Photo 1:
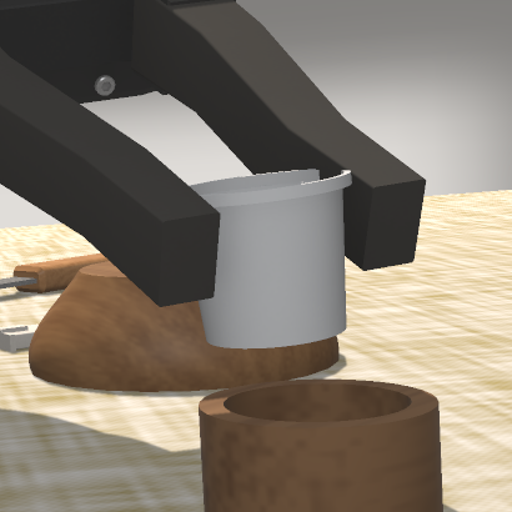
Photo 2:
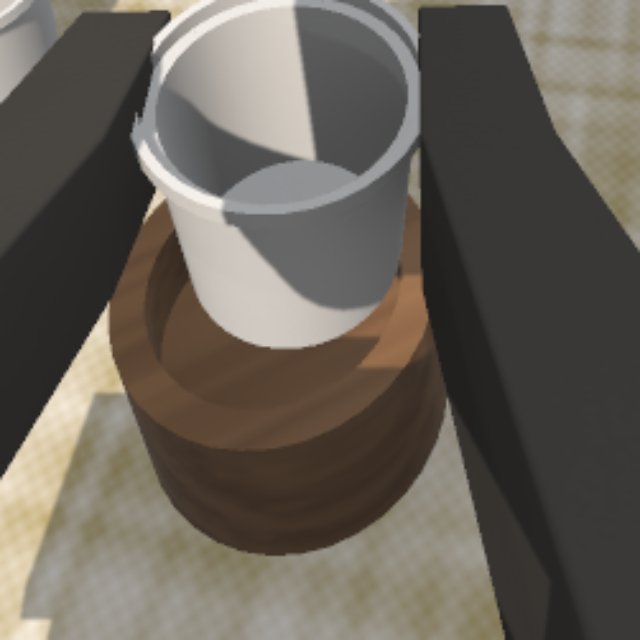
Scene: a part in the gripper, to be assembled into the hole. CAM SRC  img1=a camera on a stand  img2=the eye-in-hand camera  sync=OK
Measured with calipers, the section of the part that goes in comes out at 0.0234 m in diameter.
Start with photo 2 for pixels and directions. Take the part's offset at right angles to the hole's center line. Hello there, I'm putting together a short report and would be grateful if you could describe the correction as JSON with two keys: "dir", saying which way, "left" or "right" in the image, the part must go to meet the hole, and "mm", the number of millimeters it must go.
{"dir": "left", "mm": 3.3}

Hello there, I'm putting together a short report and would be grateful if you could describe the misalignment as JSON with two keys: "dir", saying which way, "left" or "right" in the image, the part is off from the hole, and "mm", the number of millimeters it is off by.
{"dir": "right", "mm": 3.3}

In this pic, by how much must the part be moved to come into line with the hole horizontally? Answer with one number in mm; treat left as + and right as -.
+3.3 mm

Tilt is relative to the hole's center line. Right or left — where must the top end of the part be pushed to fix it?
It must be pushed to the left.

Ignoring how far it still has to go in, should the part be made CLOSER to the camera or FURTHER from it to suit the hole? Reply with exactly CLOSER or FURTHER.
FURTHER
